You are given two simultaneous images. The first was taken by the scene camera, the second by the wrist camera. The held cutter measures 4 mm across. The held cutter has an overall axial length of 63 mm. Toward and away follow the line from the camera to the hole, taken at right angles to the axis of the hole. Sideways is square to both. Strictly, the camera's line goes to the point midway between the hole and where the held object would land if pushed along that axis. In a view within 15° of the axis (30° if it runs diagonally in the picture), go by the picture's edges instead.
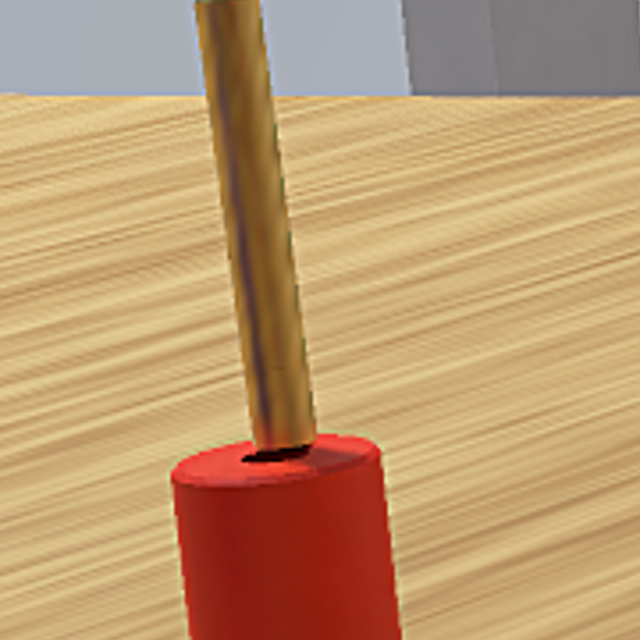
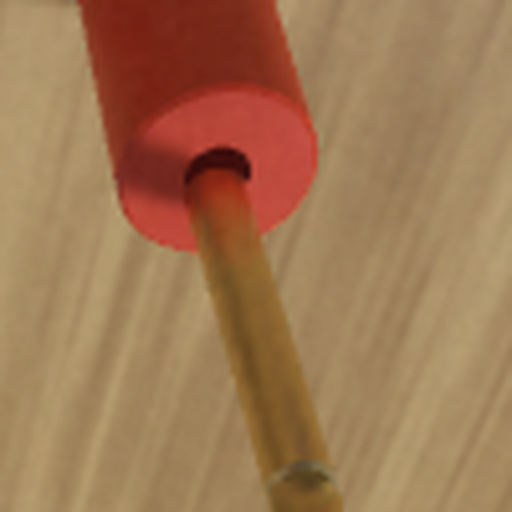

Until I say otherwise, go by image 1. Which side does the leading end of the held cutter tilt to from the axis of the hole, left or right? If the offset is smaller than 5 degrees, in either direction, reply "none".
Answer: none
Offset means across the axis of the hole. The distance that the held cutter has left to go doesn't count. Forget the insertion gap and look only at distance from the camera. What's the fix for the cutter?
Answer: Move it toward the camera.
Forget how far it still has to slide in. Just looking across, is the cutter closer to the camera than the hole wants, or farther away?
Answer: farther away
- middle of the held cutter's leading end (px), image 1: (286, 449)
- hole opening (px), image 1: (275, 455)
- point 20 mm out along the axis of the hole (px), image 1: (238, 132)
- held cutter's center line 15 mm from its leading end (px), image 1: (254, 208)
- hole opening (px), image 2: (217, 174)
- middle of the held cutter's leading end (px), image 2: (213, 190)
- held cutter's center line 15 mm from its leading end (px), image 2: (257, 339)
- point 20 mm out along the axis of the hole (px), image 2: (269, 377)
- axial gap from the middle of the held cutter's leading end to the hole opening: 0 mm
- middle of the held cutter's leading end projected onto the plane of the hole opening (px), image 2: (212, 188)
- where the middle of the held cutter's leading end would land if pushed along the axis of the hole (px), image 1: (287, 452)
